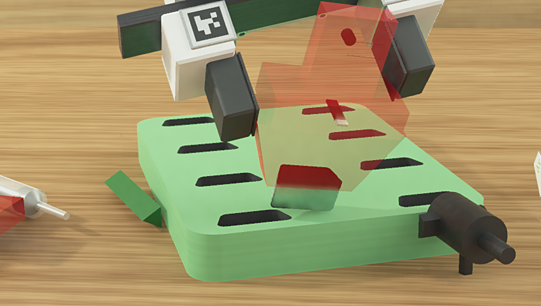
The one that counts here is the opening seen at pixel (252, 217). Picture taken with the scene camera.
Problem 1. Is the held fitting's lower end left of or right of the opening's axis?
Right

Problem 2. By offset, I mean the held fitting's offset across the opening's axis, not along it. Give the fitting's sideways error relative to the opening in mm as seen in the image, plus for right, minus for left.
+18.2 mm

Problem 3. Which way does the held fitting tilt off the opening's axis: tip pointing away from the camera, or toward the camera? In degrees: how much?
Away, 16.3°

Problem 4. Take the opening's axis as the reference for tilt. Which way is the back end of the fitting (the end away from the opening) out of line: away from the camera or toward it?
Toward it

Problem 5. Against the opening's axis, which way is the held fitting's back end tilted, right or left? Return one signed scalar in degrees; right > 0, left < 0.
14.4

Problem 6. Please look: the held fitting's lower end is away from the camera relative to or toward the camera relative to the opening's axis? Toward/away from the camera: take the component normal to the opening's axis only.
Away

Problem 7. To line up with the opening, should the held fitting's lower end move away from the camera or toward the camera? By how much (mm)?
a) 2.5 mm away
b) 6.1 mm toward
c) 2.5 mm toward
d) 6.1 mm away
b
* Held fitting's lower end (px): (298, 201)
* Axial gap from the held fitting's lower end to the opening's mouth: 3.9 mm
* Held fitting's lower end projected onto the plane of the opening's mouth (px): (299, 211)
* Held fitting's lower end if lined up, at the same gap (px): (252, 208)
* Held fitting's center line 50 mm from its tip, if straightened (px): (297, 77)
